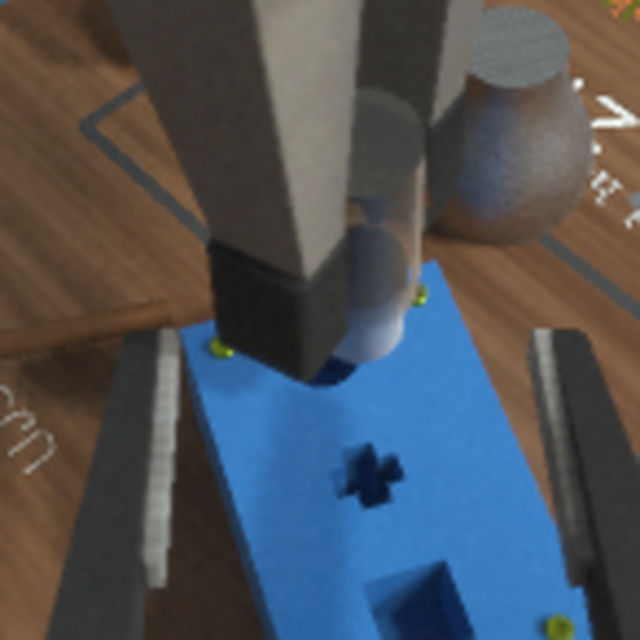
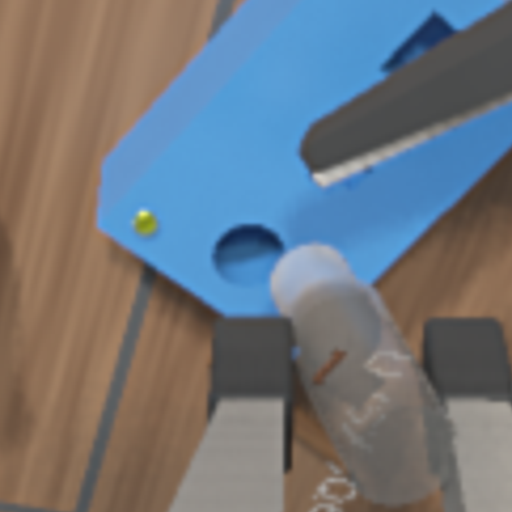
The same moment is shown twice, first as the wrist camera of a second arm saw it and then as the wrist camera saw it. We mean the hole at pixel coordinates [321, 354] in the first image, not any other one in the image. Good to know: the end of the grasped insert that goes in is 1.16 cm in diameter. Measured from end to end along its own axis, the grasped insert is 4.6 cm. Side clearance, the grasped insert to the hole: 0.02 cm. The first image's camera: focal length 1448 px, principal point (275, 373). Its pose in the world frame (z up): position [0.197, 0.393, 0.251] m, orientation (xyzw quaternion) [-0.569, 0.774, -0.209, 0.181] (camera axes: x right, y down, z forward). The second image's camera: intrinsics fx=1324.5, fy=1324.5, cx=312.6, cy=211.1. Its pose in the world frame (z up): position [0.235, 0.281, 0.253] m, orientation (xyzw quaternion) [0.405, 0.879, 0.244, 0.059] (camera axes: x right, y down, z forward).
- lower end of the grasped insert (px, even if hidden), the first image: (359, 324)
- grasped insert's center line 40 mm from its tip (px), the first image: (361, 169)
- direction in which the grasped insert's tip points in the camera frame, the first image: [0.05, 0.38, 0.92]
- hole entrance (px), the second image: (249, 255)
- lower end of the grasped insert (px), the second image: (309, 279)
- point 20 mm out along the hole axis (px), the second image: (256, 323)
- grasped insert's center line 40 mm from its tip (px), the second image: (390, 430)
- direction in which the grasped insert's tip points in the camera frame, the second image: [-0.24, -0.39, 0.89]
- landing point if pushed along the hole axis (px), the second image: (294, 195)
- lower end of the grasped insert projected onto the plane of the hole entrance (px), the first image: (358, 422)
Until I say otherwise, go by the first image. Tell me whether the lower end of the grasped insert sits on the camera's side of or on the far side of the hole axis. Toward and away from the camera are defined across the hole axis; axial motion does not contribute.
camera's side
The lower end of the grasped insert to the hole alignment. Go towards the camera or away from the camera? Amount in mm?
away, 12.0 mm
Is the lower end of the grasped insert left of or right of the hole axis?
right
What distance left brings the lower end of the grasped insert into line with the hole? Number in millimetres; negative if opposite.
5.4
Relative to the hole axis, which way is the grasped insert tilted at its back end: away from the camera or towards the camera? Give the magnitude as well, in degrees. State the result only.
towards, 10°
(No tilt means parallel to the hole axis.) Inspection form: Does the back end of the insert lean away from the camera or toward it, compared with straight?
The back end leans 10° toward the camera.
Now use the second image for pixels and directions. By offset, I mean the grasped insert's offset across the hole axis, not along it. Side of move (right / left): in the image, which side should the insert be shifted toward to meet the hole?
Left
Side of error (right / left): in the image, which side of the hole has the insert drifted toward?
Right
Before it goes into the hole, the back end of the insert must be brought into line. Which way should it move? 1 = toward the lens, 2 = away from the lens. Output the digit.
2
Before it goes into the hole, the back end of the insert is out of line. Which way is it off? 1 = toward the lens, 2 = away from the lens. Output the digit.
1
